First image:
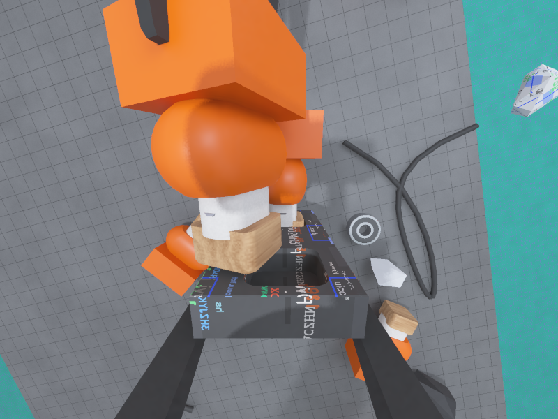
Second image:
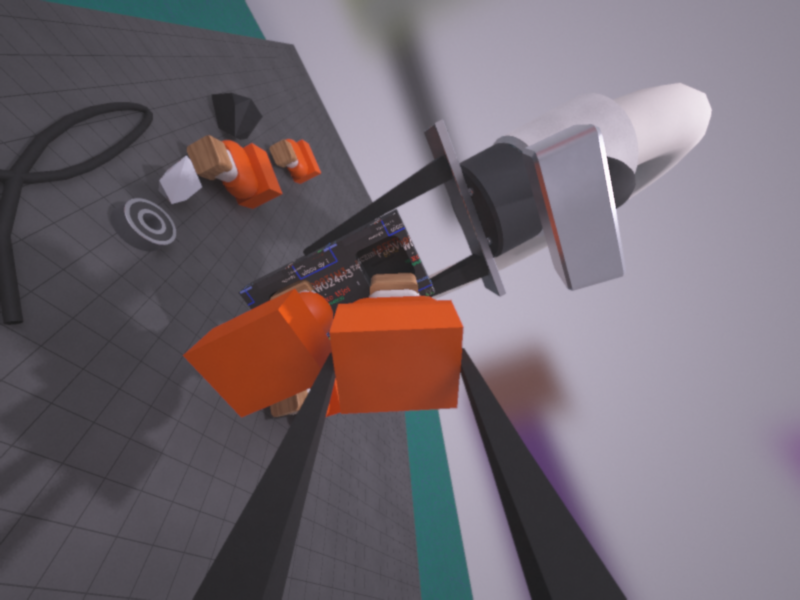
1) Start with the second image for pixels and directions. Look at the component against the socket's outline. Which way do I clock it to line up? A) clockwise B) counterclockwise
B
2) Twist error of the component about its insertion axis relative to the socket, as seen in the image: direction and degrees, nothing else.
clockwise 24°
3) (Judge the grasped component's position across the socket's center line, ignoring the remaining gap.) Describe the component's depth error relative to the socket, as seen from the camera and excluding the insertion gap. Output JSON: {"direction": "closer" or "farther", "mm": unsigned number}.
{"direction": "farther", "mm": 18}
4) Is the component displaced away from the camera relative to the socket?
Yes
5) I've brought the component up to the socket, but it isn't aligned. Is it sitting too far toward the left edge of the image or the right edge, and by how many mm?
The right edge, 6 mm
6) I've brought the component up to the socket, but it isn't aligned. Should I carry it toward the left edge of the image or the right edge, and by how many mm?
The left edge, 6 mm
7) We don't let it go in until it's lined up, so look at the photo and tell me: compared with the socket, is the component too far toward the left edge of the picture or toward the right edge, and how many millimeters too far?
Toward the right edge, 6 mm
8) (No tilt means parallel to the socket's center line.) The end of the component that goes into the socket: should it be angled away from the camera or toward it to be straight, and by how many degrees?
Away from the camera, 2°
